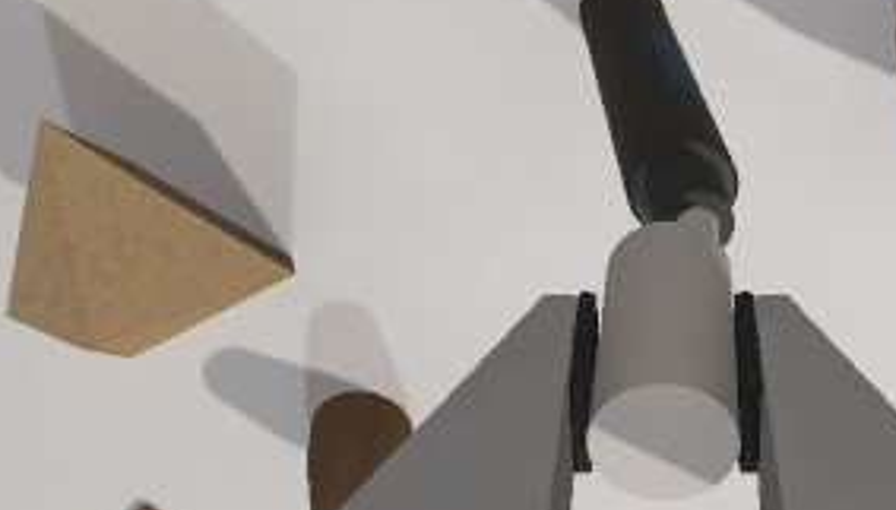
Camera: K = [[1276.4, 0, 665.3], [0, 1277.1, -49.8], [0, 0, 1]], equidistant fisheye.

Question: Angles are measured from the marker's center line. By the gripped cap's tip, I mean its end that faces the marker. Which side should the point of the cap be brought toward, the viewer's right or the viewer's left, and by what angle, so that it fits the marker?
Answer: The viewer's left, 9°
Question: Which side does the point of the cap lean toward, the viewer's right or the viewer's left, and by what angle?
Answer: The viewer's right, 9°
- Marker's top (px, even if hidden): (706,252)
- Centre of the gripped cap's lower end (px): (669,274)
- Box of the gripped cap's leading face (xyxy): [607, 219, 731, 325]
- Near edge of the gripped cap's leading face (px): (652,221)
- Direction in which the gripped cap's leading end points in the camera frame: [0.02, -0.29, 0.96]
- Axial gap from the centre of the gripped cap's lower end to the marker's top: 4.0 mm
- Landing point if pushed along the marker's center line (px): (664,258)
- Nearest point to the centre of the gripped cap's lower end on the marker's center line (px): (711,268)
